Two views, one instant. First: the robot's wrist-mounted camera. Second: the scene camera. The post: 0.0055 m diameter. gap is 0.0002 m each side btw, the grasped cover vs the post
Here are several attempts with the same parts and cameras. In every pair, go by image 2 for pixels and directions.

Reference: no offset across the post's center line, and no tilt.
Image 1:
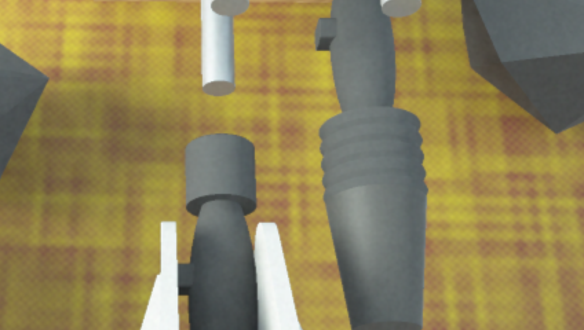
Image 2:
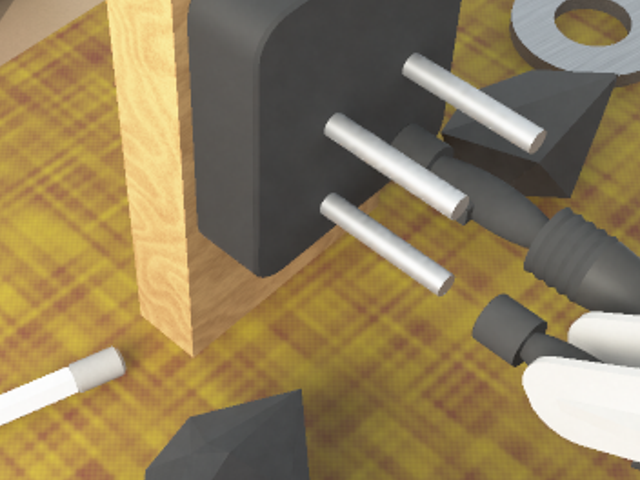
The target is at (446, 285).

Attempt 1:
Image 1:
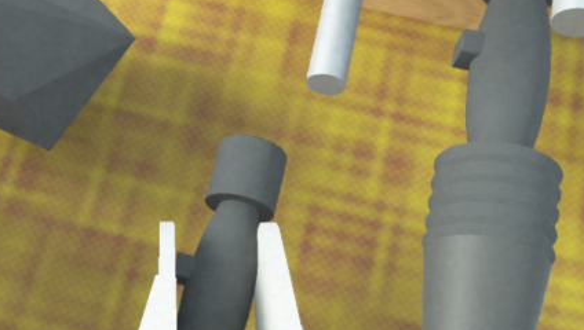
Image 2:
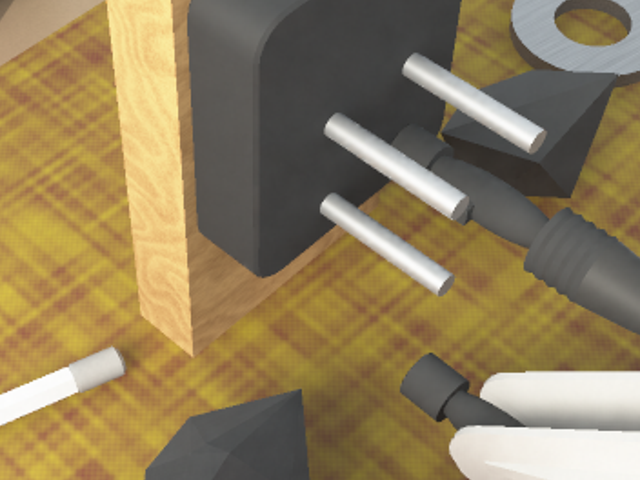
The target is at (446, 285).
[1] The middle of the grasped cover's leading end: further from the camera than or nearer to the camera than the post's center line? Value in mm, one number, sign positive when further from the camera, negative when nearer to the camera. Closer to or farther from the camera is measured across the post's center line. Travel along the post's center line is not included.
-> 15.0
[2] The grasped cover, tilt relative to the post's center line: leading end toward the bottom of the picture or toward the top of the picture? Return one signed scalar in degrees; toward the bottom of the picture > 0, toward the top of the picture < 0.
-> -1
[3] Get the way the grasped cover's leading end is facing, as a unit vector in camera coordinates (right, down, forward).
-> [-0.69, -0.57, 0.44]
